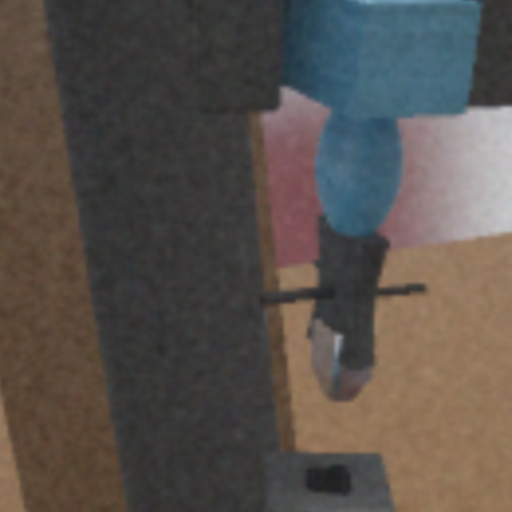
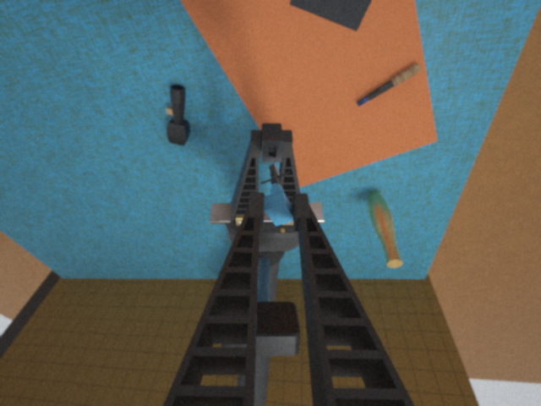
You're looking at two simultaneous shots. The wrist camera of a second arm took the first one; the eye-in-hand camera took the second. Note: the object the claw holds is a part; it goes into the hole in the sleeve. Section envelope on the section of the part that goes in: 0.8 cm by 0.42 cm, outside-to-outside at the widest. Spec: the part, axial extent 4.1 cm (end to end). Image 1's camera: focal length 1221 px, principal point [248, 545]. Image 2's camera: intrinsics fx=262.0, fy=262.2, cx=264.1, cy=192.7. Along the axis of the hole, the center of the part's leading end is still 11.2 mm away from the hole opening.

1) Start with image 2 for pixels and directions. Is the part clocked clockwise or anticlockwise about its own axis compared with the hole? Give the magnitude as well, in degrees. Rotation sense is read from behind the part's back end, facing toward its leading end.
25° anticlockwise

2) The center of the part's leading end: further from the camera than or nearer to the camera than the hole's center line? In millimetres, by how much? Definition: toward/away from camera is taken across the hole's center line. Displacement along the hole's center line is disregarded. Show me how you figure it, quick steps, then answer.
Image 2: leading end at [273, 165], hole at [272, 152]
Image 1: leading end at [335, 394], hole at [328, 479]
Let g be the gap along the axis, d the offset away from image 2's camera, and s the offset to the right in image 2
s ≈ 0.0 mm
In image 2 it looks 8.6 mm out along the axis: 0.57 g + 0.82 d = 8.6
In image 1 it looks 9.3 mm out along the axis: 0.92 g - 0.38 d + 0.06 s = 9.3
Solving: g = 11.2 mm, d = 2.7 mm
=> 2.7 mm further

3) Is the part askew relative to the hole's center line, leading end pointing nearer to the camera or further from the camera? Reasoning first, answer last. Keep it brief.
If it were straight, the part would be seen about 37° from end-on
It's seen about 43° from end-on
Its back end leans 43 - 37 = 6° further from the camera, so its leading end points nearer to the camera
=> Nearer

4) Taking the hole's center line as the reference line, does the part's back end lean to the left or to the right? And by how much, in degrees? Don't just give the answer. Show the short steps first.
Leading end at [273, 165]
30 mm back along its center line: [278, 200]
If it were straight, that would be at [275, 197]
The difference has a component of 2.0 px to the right
At about 1.74 px/mm, that's 2.0 / 1.74 = 1.1 mm
Its back end leans asin(1.1 / 30) = 2° that way, so its leading end points to the left
=> 2° right
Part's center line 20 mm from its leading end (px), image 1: [354, 213]
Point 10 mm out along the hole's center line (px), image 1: [331, 397]
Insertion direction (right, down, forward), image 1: [-0.01, 0.90, 0.44]
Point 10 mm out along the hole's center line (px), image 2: [273, 160]
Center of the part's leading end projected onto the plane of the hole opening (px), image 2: [272, 155]
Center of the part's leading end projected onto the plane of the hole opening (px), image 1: [331, 488]

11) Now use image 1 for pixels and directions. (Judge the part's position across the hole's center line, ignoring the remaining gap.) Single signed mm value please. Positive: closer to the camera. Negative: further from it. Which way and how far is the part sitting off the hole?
2.7

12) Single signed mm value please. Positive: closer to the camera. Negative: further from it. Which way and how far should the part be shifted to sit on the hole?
-2.7
